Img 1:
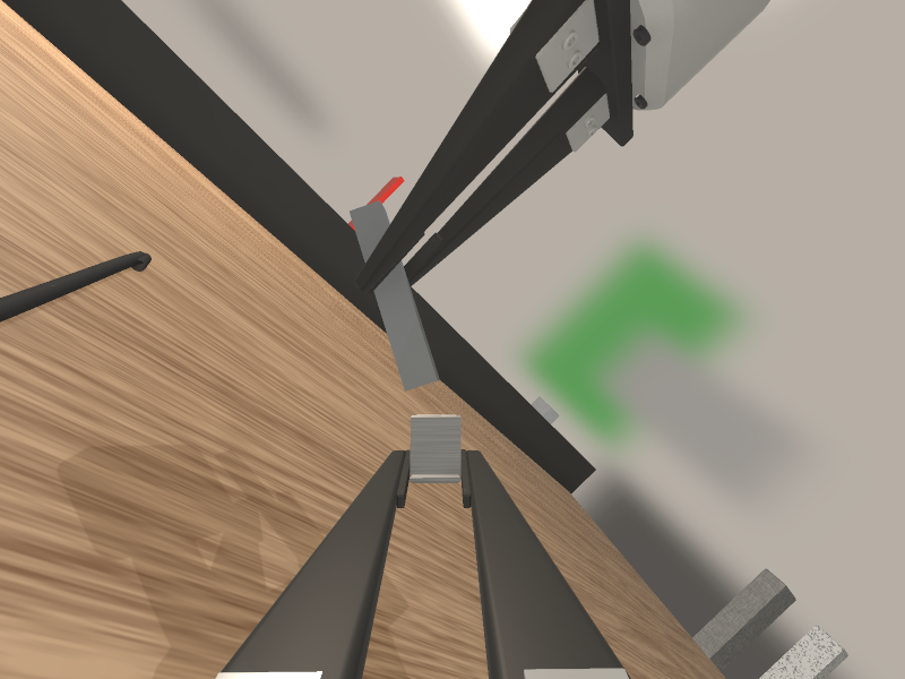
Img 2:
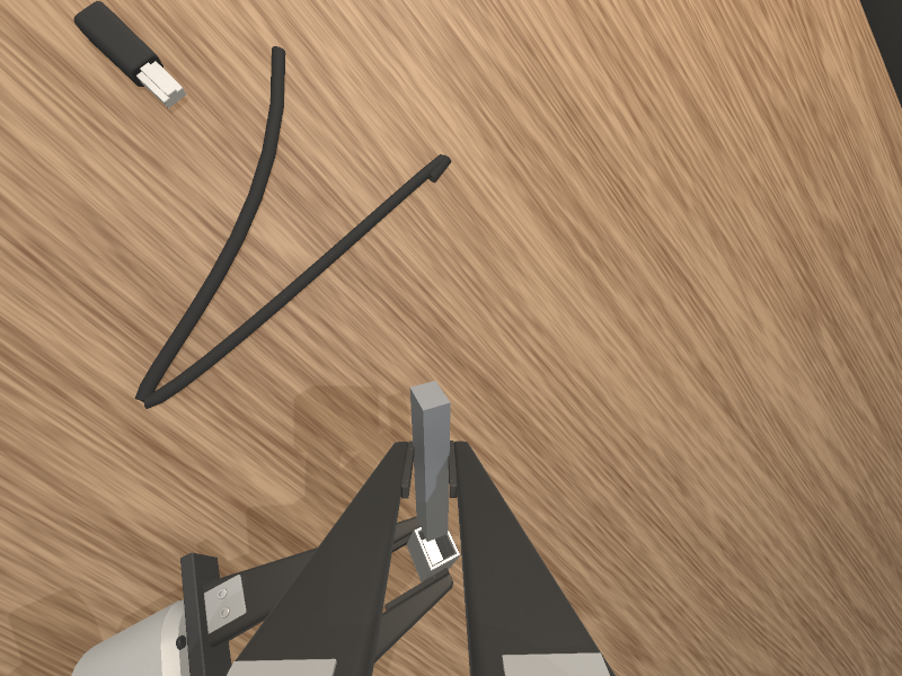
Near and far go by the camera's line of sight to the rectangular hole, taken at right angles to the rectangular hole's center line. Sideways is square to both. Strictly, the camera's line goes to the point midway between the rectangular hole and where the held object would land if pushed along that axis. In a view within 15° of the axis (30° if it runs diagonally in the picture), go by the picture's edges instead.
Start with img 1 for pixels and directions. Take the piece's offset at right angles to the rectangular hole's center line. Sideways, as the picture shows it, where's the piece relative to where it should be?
Too far left
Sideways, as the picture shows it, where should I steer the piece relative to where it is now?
Further right
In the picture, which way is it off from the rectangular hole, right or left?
left
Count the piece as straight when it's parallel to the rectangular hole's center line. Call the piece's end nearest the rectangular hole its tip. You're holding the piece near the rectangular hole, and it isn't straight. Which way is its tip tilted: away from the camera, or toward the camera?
away
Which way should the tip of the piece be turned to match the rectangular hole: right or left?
Left
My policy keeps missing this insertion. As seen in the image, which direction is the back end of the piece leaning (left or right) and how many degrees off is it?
Left, 18 degrees
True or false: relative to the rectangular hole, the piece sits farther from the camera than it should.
False
